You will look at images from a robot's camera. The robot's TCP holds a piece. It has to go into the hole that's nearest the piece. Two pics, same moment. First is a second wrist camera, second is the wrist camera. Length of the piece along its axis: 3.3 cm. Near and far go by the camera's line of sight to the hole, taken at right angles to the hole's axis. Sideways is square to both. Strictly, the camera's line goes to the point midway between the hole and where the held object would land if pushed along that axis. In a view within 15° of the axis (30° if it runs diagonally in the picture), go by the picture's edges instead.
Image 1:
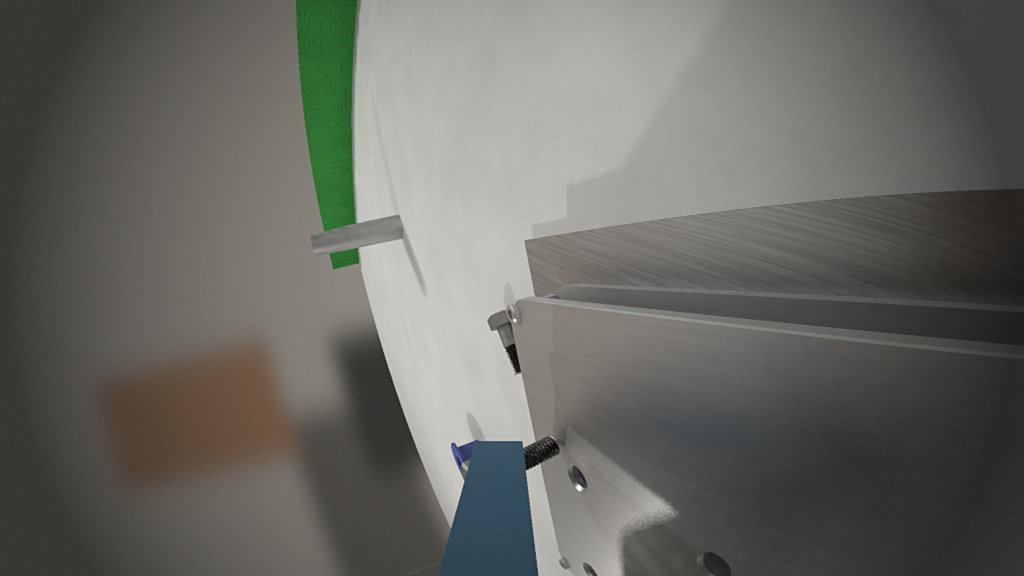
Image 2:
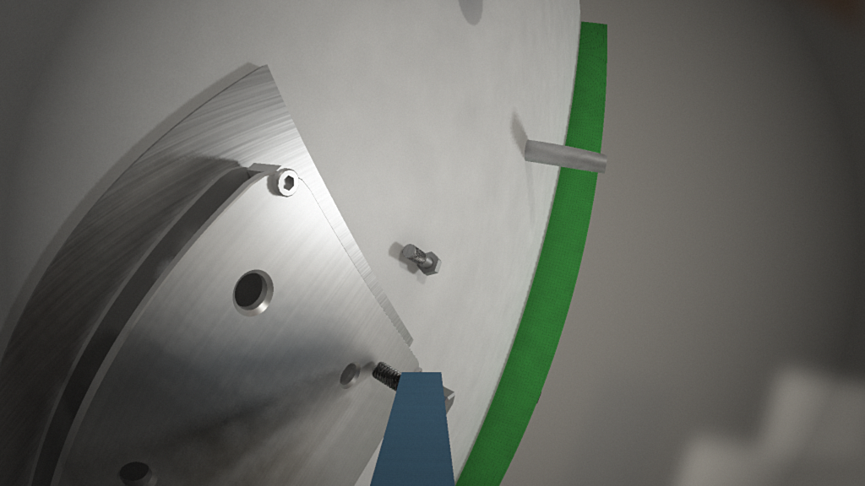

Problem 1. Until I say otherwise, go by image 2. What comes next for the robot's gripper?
Swing the piece's back end 4° up in the image, pivoting on its leading end. Move the piece 7.5 mm down in the image and 12.7 mm towards the camera. Then guide it straight in.

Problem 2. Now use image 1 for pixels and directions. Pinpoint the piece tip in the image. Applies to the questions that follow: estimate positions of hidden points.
[553, 445]

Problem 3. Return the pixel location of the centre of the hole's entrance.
[577, 478]

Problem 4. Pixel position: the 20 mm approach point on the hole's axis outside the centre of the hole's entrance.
[527, 504]

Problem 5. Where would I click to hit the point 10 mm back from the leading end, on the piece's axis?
[530, 456]

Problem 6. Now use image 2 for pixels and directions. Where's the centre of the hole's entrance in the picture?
[350, 375]

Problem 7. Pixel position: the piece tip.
[377, 369]

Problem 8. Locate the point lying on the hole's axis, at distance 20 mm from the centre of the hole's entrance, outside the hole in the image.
[394, 399]

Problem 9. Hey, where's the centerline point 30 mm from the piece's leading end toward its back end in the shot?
[440, 405]

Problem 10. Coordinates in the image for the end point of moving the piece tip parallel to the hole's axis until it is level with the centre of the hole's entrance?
[373, 367]

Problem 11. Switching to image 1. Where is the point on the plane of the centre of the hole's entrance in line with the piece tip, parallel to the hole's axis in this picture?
[558, 442]
